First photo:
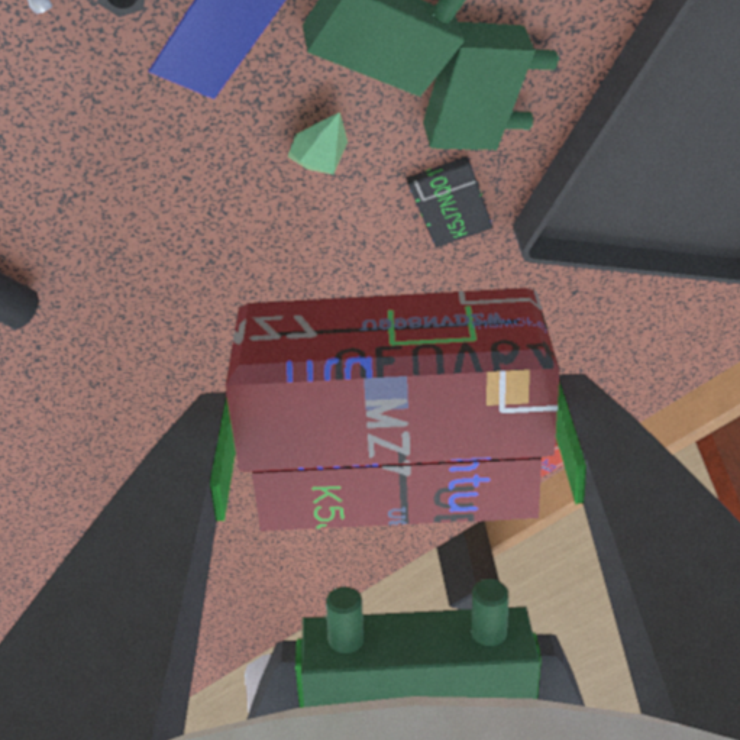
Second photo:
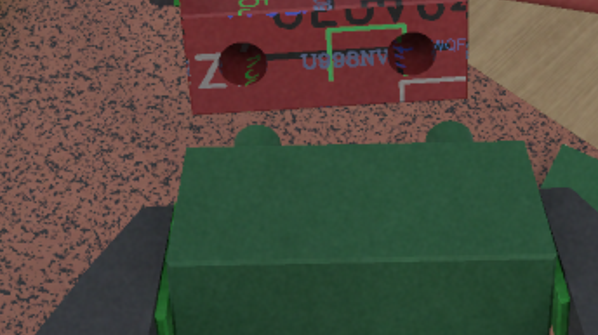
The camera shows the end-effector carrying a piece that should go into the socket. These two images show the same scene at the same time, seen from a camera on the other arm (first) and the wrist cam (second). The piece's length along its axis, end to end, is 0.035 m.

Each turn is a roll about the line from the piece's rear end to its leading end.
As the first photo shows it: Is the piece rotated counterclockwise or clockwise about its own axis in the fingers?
counterclockwise
